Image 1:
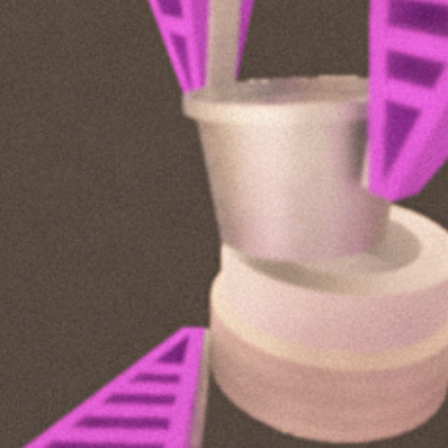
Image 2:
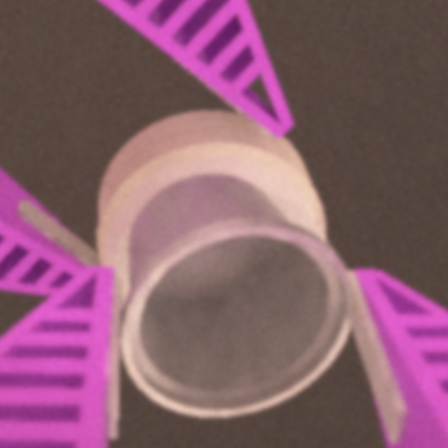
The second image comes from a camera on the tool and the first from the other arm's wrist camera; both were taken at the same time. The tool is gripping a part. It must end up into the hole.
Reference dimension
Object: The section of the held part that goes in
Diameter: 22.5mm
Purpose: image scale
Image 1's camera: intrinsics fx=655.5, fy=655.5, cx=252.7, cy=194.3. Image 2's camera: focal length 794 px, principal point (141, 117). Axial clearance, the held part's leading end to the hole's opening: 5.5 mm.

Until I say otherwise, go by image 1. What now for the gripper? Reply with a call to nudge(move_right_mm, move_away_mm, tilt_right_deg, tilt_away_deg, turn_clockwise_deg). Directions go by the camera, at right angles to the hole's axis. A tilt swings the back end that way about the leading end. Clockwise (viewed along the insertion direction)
nudge(5.3, 11.4, 6, -5, 0)
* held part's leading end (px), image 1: (303, 231)
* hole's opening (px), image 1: (339, 236)
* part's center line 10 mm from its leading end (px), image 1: (301, 159)
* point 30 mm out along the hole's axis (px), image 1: (359, 39)
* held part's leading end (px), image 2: (203, 239)
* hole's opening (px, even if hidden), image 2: (219, 281)
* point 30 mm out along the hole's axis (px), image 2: (249, 431)
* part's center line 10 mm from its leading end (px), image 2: (221, 281)
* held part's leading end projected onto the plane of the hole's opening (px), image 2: (199, 218)
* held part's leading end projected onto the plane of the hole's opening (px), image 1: (300, 267)
